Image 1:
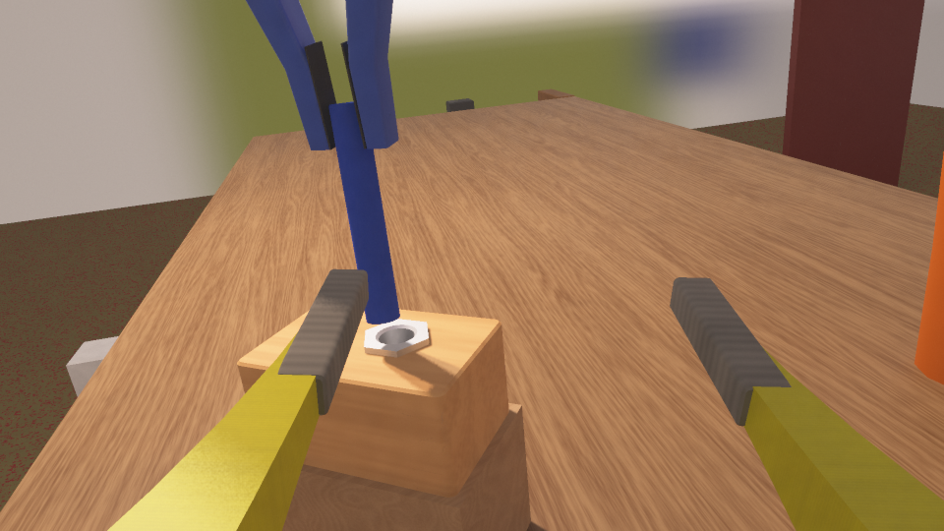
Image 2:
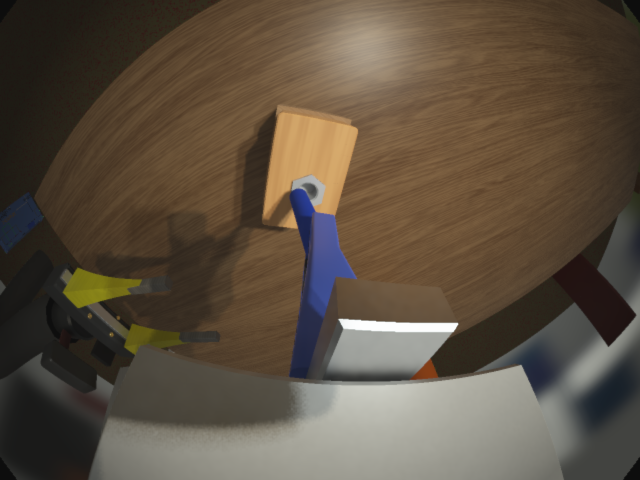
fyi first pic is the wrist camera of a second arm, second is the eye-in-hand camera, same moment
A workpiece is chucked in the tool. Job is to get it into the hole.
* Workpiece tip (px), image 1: [383, 318]
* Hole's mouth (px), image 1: [396, 334]
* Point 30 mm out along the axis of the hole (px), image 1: [385, 265]
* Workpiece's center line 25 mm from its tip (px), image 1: [372, 256]
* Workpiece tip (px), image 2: [298, 196]
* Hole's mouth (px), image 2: [307, 192]
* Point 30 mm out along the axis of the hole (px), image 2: [310, 209]
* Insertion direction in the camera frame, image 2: [-0.11, -0.55, 0.83]
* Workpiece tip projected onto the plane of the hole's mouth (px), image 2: [298, 191]
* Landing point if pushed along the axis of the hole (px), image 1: [387, 343]
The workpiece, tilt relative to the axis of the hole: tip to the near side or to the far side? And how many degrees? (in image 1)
Near side, 7°
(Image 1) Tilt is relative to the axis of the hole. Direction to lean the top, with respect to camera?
Toward the camera.
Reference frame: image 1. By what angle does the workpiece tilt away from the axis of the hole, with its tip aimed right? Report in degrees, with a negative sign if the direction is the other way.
1
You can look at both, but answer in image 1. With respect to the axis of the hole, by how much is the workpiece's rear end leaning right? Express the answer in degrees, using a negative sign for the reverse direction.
-1
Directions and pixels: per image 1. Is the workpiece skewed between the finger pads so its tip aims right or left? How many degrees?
Right, 4°
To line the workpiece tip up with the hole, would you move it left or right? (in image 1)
Right
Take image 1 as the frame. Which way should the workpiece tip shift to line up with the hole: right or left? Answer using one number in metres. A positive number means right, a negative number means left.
0.0041
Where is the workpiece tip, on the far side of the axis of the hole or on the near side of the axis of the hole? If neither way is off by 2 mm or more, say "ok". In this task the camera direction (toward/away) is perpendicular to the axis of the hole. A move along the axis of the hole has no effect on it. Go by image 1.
Near side
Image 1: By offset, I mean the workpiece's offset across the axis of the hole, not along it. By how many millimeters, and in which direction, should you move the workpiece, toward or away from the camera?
6.5 mm away from the camera
